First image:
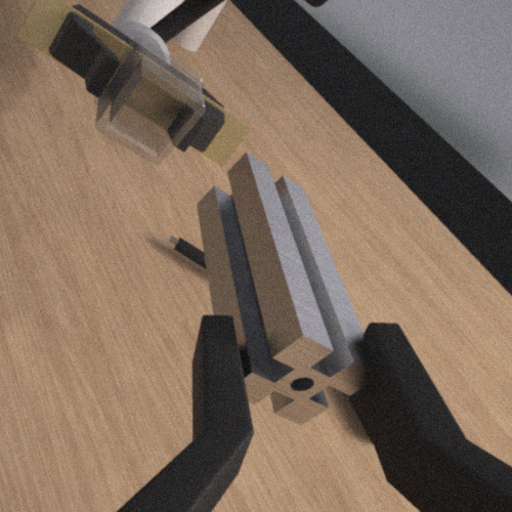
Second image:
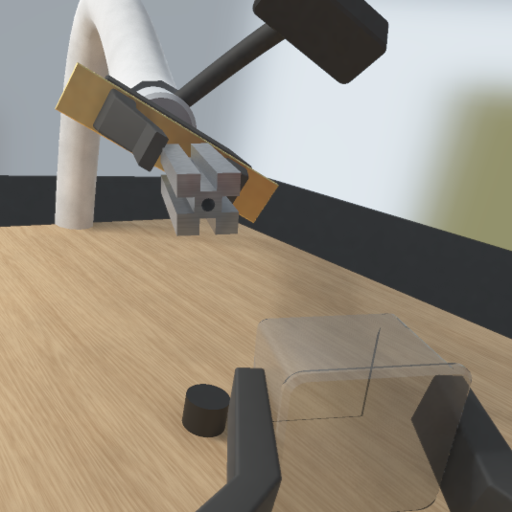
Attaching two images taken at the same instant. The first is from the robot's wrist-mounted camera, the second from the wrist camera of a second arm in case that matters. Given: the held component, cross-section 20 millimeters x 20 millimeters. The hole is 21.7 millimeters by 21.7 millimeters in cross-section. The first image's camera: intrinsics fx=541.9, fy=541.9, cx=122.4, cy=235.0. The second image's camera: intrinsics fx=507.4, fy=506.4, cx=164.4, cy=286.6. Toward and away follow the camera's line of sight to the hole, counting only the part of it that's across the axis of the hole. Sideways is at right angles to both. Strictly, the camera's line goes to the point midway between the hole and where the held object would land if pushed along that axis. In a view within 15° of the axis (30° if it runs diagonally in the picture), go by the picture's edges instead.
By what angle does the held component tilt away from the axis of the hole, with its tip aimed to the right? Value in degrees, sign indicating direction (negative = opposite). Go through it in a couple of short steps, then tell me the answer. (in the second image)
Tip at [208, 204]
50 mm back along its center line: [187, 172]
If it were straight, that would be at [187, 172]
The difference has a component of 0.0 px to the left
At about 2.5 px/mm, that's 0.0 / 2.5 = 0.0 mm
Its tail end leans asin(0.0 / 50) = 0° that way
So: 0

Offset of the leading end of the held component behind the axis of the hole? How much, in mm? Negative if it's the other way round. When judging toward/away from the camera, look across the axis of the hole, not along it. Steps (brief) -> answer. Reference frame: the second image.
The second image: tip at [208, 204], hole at [319, 376]
The first image: tip at [249, 196], hole at [149, 118]
Let g be the gap along the axis, d the offset away from the second image's camera, and s the offset to the right in the second image
s ≈ -0.1 mm
In the second image it looks 61.7 mm out along the axis: 0.65 g - 0.76 d = 61.7
In the first image it looks 25.6 mm across the axis (right is positive): -0.95 d - 0.32 s = 25.6
Solving: g = 63.5 mm, d = -26.9 mm
So: -26.9

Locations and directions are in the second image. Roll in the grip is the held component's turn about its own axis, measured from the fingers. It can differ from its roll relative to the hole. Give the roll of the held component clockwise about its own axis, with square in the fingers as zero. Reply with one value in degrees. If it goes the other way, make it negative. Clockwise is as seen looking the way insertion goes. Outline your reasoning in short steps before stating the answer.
Across its tip, its midline runs from [176, 205] to [239, 204]
Square in the fingers, that would run from [181, 189] to [234, 219]
So it's rolled about 31° clockwise
So: +31
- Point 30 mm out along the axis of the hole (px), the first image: [151, 162]
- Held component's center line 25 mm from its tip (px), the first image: [266, 258]
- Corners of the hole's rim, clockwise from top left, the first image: [142, 80], [190, 111], [156, 153], [109, 125]
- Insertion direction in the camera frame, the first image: [0.01, -0.64, 0.77]
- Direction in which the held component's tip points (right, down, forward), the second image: [0.09, 0.41, -0.91]
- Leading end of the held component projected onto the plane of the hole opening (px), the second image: [261, 287]
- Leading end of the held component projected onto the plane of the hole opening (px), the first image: [219, 92]
